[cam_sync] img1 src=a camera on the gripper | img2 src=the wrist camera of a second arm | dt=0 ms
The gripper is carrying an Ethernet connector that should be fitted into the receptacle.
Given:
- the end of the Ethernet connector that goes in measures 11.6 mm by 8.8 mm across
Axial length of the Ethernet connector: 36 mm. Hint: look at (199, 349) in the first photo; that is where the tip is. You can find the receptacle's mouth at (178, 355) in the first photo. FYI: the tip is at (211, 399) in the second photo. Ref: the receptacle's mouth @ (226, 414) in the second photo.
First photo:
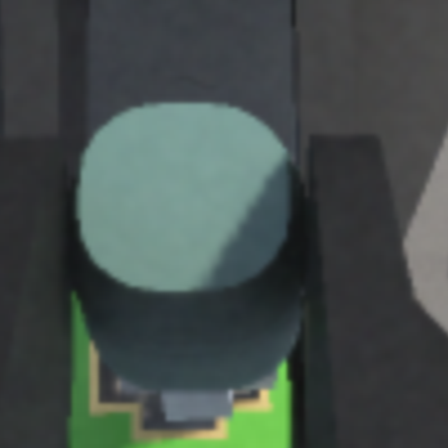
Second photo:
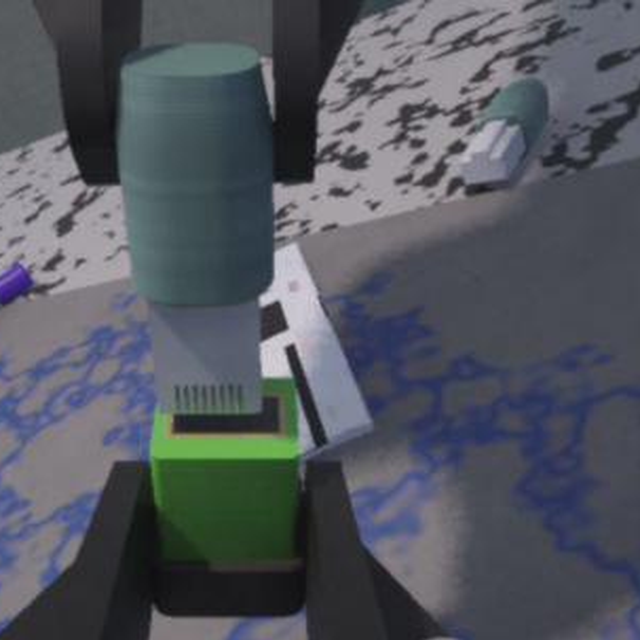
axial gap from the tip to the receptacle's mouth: 2 mm
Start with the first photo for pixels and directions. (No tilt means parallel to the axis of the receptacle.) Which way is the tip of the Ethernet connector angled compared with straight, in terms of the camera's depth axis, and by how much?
Away from the camera, 2°
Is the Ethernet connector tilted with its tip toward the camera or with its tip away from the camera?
It's tilted 2° with its tip away from the camera.
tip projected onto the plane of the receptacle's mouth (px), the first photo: (200, 357)
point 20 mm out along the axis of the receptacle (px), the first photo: (162, 272)
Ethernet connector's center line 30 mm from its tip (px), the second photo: (195, 129)
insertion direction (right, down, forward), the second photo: [0.00, 0.74, 0.67]
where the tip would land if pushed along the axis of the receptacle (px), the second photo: (212, 414)
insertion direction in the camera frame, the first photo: [0.02, 0.36, 0.93]
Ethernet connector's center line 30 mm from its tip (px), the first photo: (187, 227)
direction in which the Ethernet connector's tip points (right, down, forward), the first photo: [0.00, 0.33, 0.95]
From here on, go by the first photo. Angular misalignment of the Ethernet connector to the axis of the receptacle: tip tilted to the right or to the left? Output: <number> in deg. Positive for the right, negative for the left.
-1
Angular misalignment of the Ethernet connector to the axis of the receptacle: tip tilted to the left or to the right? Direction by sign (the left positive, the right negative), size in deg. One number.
+1
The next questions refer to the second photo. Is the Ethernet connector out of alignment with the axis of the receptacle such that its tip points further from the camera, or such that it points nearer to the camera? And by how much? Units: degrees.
nearer, 2°
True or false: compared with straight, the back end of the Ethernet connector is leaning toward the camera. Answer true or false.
false
